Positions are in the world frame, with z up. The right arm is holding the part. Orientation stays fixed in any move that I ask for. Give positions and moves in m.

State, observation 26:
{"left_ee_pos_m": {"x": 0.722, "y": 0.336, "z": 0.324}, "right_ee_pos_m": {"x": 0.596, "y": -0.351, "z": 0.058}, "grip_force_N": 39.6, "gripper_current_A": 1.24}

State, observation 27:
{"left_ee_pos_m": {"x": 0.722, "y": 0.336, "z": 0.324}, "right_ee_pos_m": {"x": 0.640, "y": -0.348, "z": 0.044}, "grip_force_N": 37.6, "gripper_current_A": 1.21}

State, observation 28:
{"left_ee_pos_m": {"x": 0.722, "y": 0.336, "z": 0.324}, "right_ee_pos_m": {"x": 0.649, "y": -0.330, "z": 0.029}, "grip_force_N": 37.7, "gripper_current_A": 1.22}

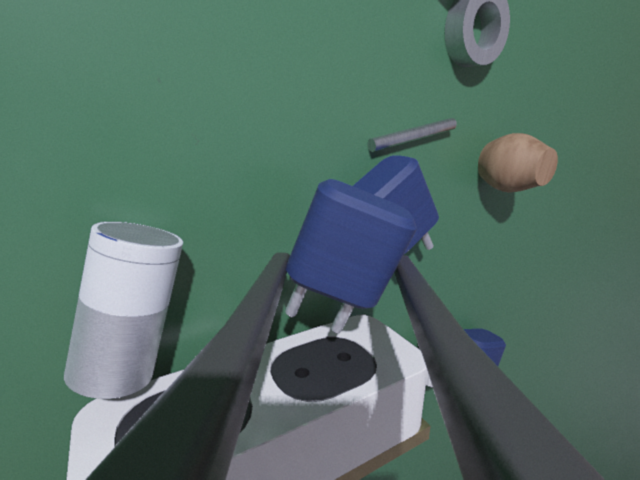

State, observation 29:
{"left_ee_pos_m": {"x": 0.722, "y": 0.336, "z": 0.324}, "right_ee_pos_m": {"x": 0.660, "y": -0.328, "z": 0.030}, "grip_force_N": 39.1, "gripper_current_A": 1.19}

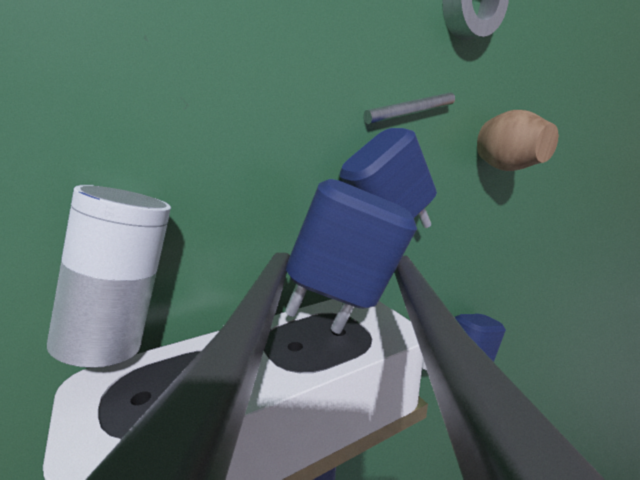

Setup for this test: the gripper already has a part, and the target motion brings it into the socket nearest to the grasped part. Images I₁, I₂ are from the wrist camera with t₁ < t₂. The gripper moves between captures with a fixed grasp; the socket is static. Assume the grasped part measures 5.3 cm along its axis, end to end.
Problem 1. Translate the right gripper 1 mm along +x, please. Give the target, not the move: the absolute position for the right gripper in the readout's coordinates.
{"x": 0.661, "y": -0.328, "z": 0.030}

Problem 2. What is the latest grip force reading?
39.1 N

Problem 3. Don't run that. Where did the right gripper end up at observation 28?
{"x": 0.649, "y": -0.330, "z": 0.029}
